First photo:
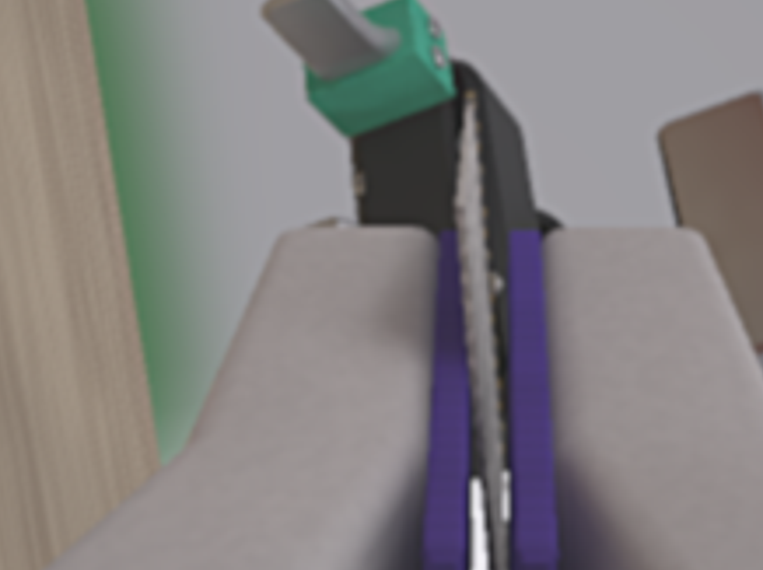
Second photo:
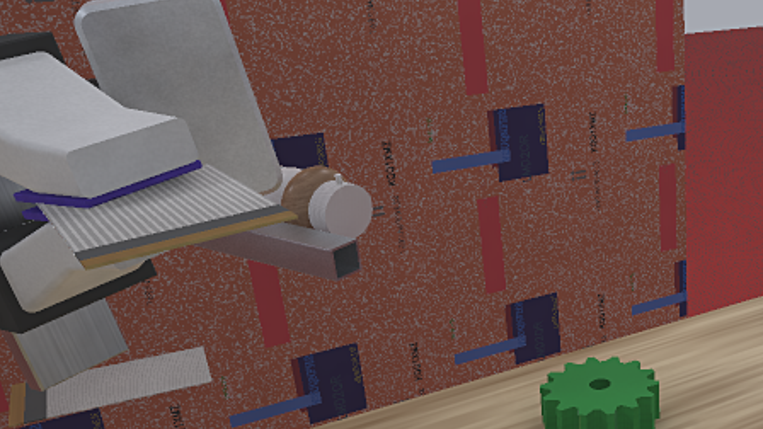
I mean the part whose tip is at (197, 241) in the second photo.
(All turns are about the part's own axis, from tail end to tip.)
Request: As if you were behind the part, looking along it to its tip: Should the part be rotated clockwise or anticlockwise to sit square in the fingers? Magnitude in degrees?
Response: Clockwise, 5 degrees
